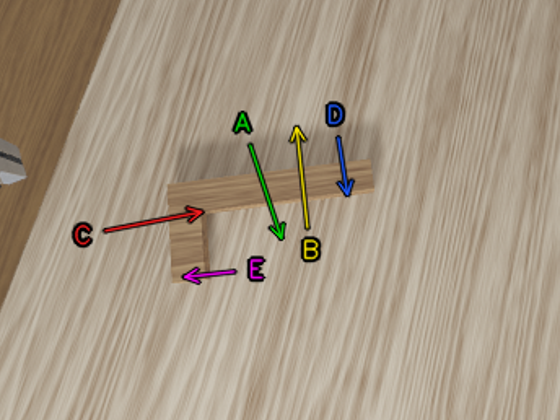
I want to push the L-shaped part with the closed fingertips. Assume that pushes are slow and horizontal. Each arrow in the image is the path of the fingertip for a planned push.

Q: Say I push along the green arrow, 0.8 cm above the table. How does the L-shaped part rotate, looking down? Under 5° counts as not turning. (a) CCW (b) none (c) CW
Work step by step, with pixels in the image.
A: The push goes from [250, 144] to [281, 238].
In the image, it goes mostly down.
The center of mass is at [252, 202].
The push's line passes right of the center of mass.
Pushing down, right of the center of mass, turns it clockwise.
Answer: c
